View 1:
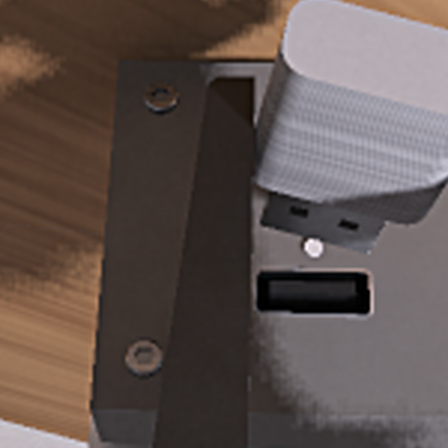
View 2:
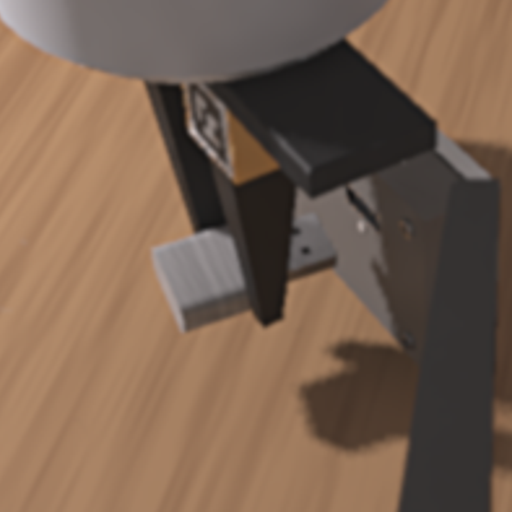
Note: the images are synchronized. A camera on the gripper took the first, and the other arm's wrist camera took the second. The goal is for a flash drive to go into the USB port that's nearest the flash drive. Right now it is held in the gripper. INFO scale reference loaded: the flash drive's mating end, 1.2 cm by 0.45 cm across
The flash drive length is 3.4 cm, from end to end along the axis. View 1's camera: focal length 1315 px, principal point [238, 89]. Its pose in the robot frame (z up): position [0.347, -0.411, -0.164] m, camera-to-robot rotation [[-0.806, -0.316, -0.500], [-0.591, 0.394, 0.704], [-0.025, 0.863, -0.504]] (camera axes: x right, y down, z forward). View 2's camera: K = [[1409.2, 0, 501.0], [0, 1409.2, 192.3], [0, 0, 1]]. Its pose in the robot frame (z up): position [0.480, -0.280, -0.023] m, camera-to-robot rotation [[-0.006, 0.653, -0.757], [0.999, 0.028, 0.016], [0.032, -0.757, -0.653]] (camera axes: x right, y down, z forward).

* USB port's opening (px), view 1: [313, 292]
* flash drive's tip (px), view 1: [317, 222]
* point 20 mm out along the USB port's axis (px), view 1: [322, 216]
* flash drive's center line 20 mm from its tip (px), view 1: [357, 134]
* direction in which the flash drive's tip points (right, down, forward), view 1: [-0.13, 0.50, 0.86]
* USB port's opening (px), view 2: [361, 207]
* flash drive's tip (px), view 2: [326, 239]
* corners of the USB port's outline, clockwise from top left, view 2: [345, 182], [377, 215], [378, 232], [346, 200]
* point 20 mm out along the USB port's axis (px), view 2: [277, 244]
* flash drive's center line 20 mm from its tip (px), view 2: [234, 269]
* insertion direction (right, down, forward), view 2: [0.81, -0.36, 0.46]
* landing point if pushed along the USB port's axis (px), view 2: [362, 223]
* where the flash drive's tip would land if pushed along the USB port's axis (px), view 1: [313, 254]

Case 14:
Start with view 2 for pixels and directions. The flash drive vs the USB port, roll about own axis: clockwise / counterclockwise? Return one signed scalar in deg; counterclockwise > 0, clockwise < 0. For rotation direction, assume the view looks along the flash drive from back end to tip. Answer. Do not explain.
-11

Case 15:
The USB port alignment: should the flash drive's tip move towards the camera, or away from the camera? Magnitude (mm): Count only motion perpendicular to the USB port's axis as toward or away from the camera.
3.3 mm towards

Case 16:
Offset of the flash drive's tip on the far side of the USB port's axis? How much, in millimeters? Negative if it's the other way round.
3.3

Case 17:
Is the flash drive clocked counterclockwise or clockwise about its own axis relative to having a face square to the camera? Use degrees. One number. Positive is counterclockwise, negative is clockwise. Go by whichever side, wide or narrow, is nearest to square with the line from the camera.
34

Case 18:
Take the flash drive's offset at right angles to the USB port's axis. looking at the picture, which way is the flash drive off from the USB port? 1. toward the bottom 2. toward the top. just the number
1

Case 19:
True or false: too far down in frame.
True

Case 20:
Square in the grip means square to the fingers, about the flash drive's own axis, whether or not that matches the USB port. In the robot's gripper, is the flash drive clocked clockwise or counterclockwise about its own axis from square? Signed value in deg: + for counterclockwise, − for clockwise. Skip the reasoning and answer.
-11

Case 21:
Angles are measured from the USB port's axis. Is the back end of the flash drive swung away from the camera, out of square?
Yes

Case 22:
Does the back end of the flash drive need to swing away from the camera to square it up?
No

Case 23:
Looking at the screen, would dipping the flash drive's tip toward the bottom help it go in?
No

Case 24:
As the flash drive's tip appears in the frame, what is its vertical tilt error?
Tip tilted down
